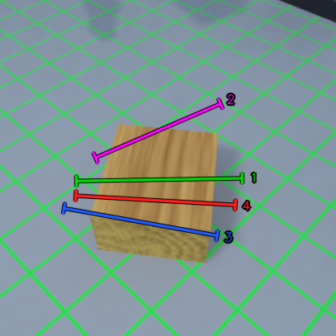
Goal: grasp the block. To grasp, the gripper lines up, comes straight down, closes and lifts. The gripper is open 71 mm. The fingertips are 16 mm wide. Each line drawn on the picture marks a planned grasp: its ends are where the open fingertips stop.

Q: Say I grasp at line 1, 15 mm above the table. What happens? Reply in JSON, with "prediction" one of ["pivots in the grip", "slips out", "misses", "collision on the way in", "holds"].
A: {"prediction": "holds"}
